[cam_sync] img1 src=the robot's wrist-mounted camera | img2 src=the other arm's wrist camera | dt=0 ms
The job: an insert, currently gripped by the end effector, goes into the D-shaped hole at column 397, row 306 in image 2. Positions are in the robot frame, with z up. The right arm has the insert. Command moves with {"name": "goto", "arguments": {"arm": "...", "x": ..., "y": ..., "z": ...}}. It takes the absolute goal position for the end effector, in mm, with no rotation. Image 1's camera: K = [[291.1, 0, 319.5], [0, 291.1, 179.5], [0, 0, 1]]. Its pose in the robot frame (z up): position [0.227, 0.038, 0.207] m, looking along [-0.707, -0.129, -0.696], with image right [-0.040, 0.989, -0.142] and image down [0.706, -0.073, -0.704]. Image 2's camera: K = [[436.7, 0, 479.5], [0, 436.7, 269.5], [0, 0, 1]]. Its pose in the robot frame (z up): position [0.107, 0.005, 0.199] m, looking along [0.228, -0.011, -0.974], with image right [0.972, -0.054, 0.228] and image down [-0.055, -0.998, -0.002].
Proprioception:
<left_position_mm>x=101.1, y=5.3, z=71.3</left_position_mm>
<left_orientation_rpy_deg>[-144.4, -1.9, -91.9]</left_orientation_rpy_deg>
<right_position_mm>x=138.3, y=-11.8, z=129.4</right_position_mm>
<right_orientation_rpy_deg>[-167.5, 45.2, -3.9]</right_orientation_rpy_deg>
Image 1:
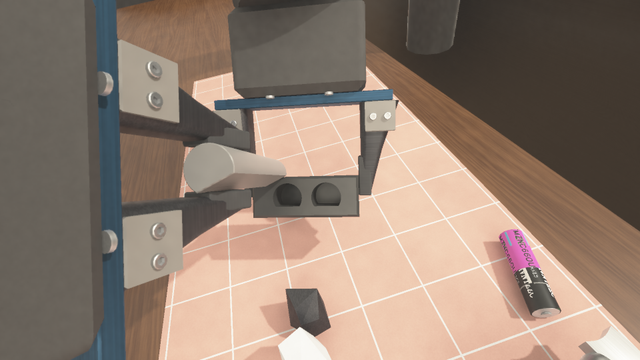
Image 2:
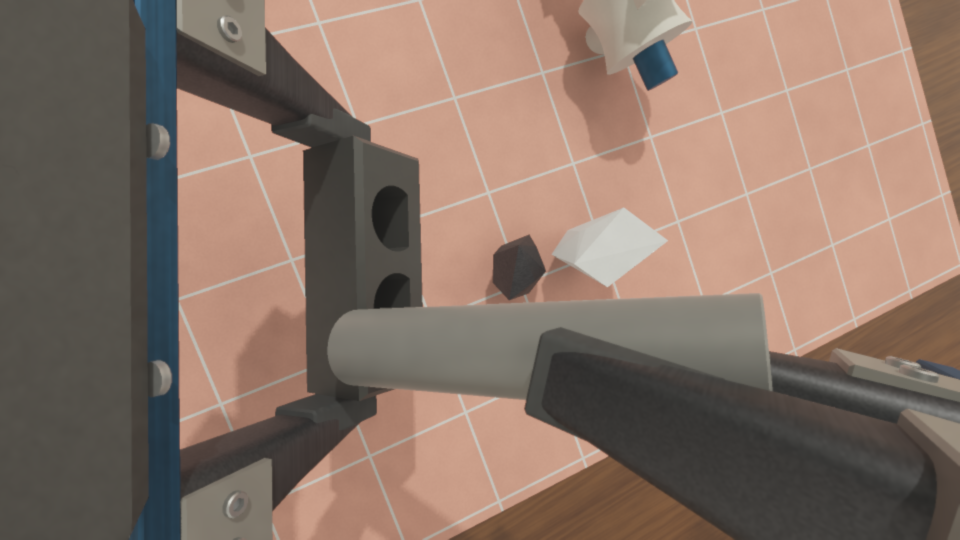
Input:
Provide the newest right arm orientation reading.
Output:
[-167.5, 45.2, -3.9]
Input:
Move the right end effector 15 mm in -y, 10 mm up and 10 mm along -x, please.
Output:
{"name": "goto", "arguments": {"arm": "right", "x": 128.3, "y": -26.8, "z": 139.4}}
